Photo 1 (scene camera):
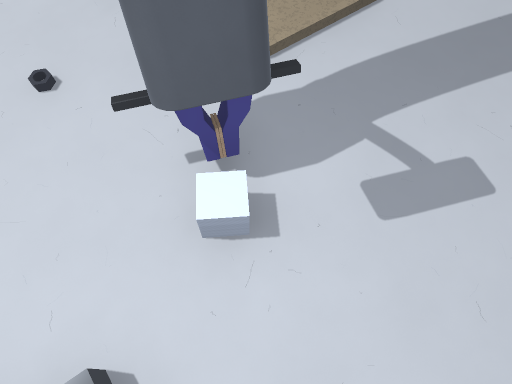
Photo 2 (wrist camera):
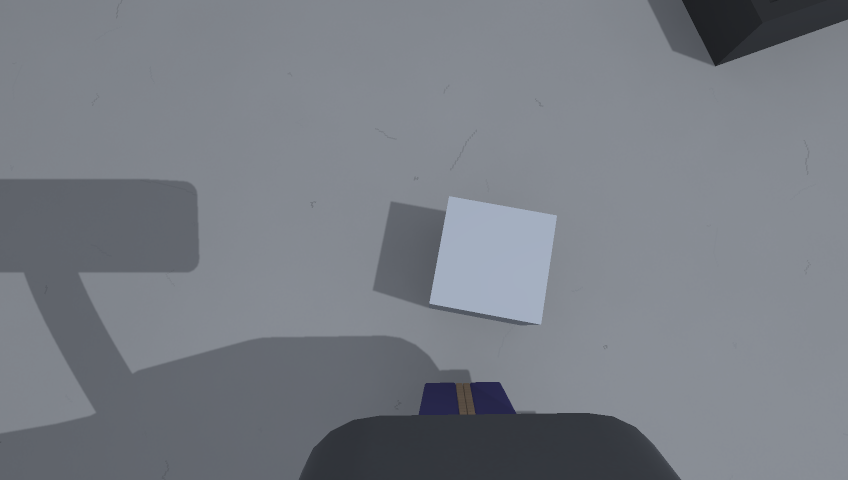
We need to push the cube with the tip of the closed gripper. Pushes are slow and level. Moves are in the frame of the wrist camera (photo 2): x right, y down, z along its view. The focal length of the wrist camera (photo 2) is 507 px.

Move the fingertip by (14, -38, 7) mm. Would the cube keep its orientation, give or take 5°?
No

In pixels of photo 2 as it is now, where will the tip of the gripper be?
(505, 285)

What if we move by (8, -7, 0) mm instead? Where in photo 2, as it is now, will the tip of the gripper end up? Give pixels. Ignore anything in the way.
(489, 391)
